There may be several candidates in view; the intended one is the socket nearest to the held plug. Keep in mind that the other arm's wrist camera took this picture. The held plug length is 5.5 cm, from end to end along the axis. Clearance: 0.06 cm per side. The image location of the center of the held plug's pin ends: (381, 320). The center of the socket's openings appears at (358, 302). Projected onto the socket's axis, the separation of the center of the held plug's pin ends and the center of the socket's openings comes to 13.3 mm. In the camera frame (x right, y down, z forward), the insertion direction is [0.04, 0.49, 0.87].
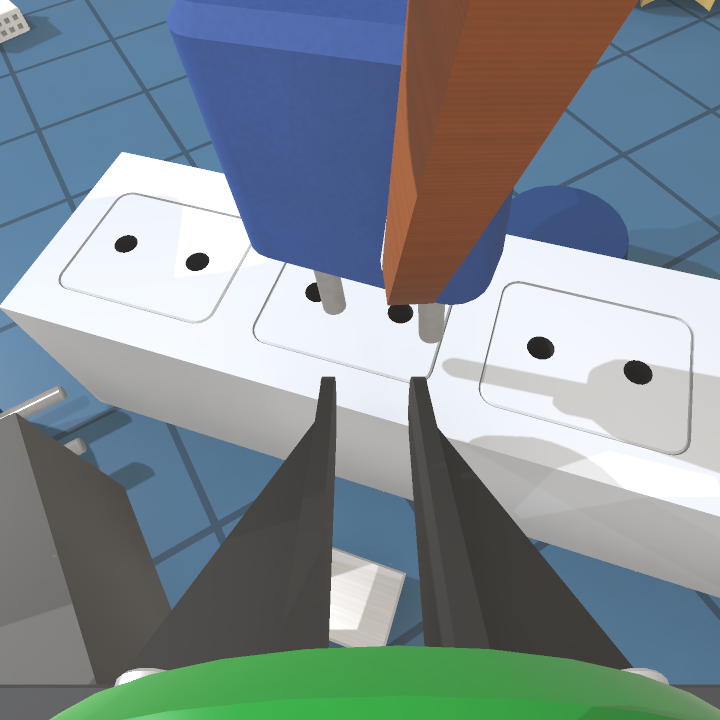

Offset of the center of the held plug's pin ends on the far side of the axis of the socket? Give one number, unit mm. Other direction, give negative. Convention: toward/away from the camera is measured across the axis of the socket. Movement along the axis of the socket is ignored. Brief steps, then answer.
Bottom at (381, 320), socket at (358, 302)
Gap along the axis ≈ 13.3 mm
Pushed straight in, it lands at (381, 357)
Its miss has a component of 55.8 px to the near side
Scale that way ≈ 3.99 px/mm
Offset = 55.8 / 3.99 = 14.0 mm
=> -14.0

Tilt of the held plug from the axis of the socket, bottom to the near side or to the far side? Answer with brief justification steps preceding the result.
If it were straight, the held plug would be seen about 34° from end-on
It's seen about 37° from end-on
Its back end leans 37 - 34 = 3° to the far side, so its bottom points to the near side
=> Near side

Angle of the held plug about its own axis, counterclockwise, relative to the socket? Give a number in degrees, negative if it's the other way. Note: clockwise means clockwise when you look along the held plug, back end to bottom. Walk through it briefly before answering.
Across its bottom, its midline runs from (325, 304) to (442, 338)
Matched to the socket, that would run from (323, 308) to (444, 333)
So it's rolled about 5° clockwise
=> -5

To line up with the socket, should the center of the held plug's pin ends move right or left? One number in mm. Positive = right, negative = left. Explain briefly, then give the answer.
Bottom at (381, 320), socket at (358, 302)
Gap along the axis ≈ 13.3 mm
Pushed straight in, it lands at (381, 357)
Its miss has a component of 21.3 px right
Scale that way ≈ 4.74 px/mm
Offset = 21.3 / 4.74 = 4.5 mm
=> -4.5

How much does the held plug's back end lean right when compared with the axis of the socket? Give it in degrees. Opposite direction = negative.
-4

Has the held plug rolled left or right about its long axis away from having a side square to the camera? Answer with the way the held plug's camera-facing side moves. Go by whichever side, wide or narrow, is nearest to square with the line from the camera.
Left

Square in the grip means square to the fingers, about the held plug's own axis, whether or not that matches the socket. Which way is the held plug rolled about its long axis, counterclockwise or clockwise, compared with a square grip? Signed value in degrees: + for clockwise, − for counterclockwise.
28

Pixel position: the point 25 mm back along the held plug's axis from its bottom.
(369, 216)

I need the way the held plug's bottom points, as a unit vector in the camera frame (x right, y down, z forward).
[0.10, 0.54, 0.84]

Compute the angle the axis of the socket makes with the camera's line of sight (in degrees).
36
